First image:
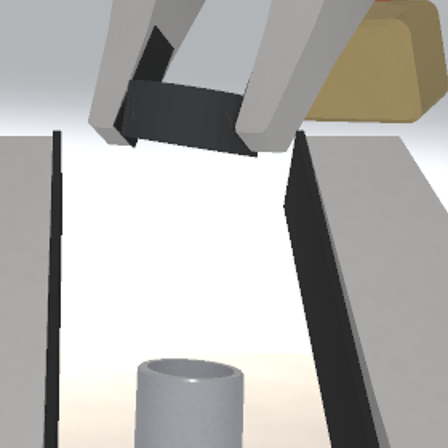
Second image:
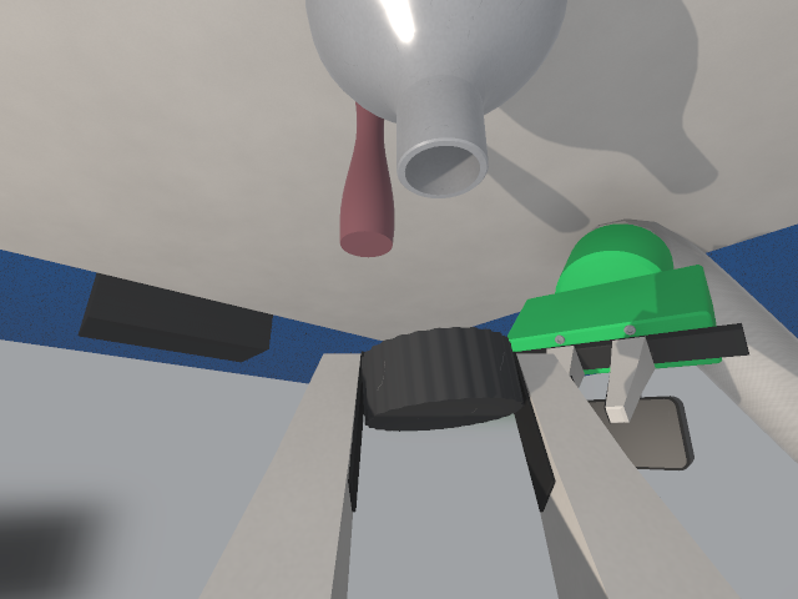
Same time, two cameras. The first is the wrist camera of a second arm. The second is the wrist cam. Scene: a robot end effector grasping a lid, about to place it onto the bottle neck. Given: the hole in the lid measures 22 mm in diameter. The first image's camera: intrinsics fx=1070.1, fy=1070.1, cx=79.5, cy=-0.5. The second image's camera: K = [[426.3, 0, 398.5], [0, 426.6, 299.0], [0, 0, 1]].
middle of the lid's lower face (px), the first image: (188, 146)
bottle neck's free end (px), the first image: (190, 368)
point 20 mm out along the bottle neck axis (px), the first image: (194, 261)
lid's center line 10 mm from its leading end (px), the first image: (195, 96)
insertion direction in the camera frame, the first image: [-0.05, 0.99, -0.14]
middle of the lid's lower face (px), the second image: (435, 355)
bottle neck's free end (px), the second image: (442, 172)
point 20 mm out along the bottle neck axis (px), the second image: (446, 251)
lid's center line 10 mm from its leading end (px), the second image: (442, 410)
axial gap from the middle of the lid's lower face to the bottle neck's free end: 42 mm
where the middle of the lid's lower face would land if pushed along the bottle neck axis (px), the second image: (429, 169)
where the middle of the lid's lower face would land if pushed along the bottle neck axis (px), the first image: (180, 365)
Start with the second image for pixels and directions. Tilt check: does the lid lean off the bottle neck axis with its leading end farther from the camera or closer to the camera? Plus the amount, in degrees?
3 degrees farther
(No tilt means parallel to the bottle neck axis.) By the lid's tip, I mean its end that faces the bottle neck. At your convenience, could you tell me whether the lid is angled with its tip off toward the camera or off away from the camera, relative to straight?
Away
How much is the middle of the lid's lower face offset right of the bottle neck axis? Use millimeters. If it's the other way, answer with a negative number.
-3
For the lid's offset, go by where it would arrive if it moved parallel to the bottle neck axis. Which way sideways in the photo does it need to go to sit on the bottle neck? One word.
right
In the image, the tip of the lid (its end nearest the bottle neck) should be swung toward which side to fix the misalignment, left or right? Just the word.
right
